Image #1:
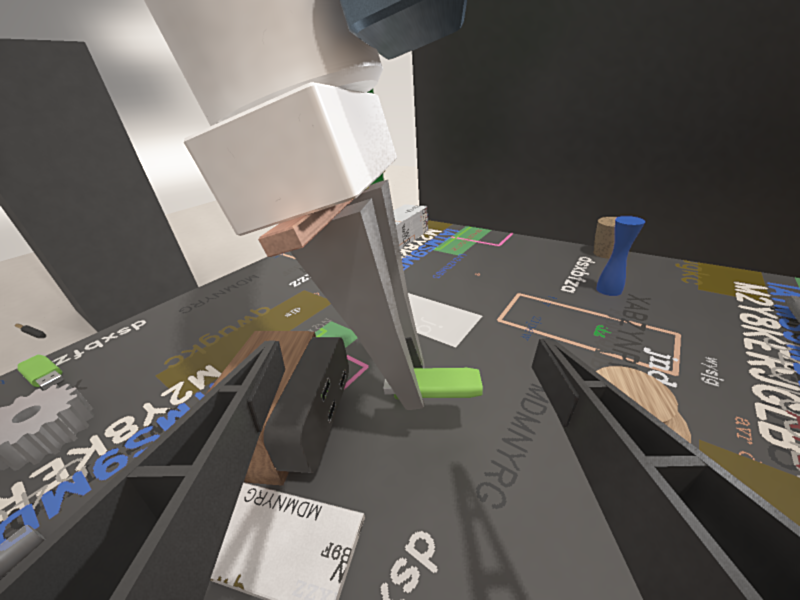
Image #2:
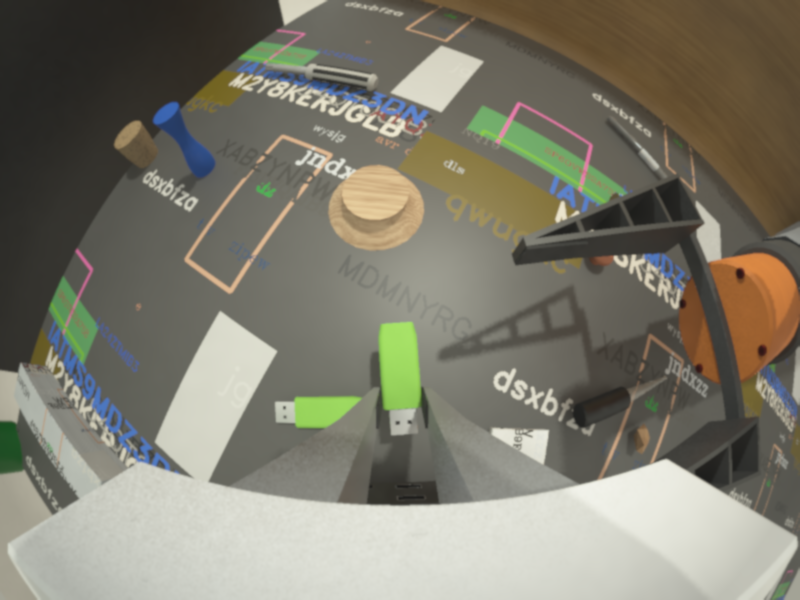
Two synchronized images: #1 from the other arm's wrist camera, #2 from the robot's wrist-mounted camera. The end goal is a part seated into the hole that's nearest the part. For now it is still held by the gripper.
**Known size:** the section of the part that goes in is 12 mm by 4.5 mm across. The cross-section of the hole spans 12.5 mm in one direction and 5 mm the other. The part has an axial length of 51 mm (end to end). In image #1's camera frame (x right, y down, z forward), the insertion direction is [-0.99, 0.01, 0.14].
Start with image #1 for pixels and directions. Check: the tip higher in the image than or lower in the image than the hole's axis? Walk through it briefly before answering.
Tip at [384, 383], hole at [325, 389]
Gap along the axis ≈ 32.9 mm
Pushed straight in, it lands at [326, 381]
Its miss has a component of 8.0 px toward the top of the picture
Scale that way ≈ 1.87 px/mm
Offset = 8.0 / 1.87 = 4.3 mm
Final answer: higher
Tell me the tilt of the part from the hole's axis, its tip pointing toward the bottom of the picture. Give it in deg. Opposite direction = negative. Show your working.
Tip at [384, 383]
50 mm back along its center line: [478, 382]
If it were straight, that would be at [479, 386]
The difference has a component of 4.0 px toward the top of the picture
At about 1.97 px/mm, that's 4.0 / 1.97 = 2.0 mm
Its tail end leans asin(2.0 / 50) = 2° that way, so its tip points toward the bottom of the picture
Final answer: +2
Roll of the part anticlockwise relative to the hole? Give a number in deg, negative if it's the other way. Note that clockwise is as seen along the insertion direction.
-3
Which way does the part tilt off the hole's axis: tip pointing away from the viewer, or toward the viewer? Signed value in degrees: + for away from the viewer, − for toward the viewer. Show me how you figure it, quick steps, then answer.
If it were straight, the part would be seen about 80° from end-on
It's seen about 82° from end-on
Its tail end leans 82 - 80 = 2° away from the viewer, so its tip points toward the viewer
Final answer: -2
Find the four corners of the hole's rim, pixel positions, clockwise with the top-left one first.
[328, 378], [330, 384], [323, 401], [321, 395]
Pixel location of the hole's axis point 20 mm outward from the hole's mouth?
[361, 390]
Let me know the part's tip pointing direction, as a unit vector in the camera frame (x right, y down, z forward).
[-1.00, 0.03, 0.09]
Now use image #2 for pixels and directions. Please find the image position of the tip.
[404, 433]
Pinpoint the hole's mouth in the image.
[411, 497]
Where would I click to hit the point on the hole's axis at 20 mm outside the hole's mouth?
[410, 459]
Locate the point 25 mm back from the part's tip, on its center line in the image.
[400, 379]
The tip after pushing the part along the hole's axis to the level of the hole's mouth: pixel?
[405, 500]
